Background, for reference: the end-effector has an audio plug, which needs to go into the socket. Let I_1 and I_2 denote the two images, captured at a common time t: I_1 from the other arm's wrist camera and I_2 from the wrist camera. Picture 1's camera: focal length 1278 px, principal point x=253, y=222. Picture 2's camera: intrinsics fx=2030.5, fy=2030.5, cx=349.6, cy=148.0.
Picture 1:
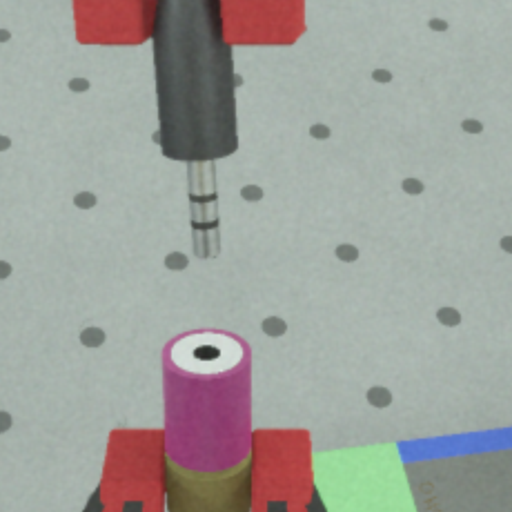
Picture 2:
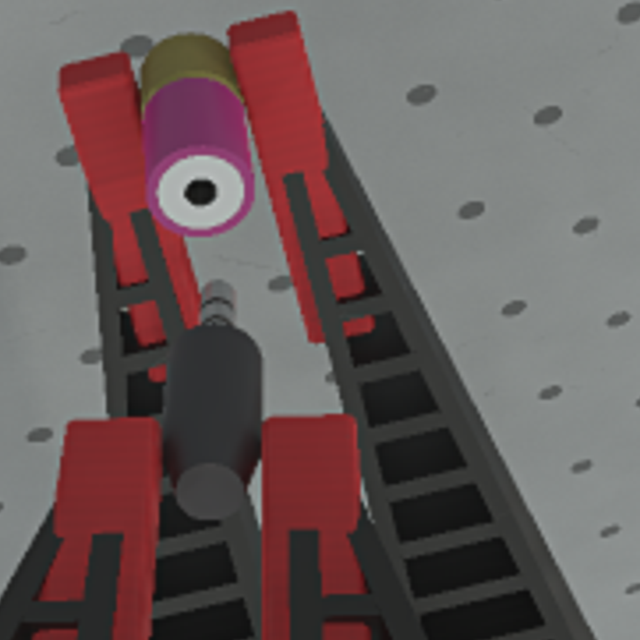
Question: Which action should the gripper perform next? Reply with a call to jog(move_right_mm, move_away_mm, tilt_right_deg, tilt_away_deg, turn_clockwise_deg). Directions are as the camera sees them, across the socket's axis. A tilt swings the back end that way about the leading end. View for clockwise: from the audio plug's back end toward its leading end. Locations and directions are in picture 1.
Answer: jog(-0.3, 2.2, 3, -7, 0)
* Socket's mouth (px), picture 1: x=206, y=353
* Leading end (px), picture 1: x=207, y=256
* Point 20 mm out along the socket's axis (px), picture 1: x=204, y=219
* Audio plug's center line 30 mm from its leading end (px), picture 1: x=190, y=17
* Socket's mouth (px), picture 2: x=201, y=192
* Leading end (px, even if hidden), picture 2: x=218, y=291
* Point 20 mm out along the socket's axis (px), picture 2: x=211, y=299
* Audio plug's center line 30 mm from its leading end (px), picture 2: x=211, y=458
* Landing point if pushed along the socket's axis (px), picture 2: x=209, y=207
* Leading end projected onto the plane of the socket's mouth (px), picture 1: x=209, y=362
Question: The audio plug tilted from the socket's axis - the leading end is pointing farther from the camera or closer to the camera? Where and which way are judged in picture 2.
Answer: Farther
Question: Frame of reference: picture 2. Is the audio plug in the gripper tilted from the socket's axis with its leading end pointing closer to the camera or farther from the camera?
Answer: Farther
